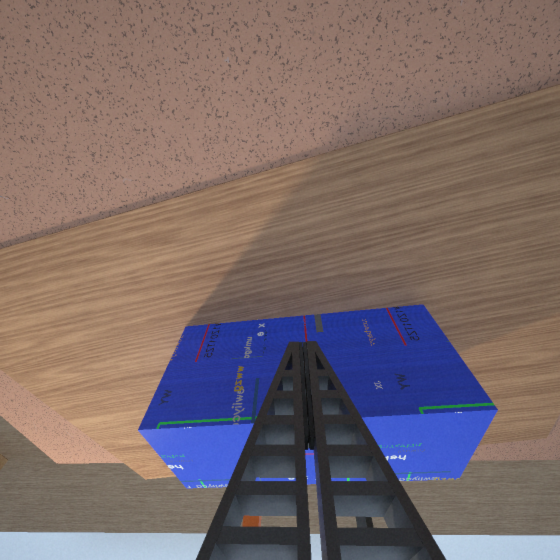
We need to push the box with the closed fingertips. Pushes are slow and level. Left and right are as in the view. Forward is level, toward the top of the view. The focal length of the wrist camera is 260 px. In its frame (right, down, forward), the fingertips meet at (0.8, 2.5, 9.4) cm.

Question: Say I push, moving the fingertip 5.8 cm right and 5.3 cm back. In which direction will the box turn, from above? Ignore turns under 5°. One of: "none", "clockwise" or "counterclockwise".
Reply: clockwise

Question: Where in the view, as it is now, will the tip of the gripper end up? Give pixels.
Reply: (421, 429)

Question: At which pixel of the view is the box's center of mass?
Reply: (307, 394)

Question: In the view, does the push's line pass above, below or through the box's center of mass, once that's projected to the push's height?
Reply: Above it
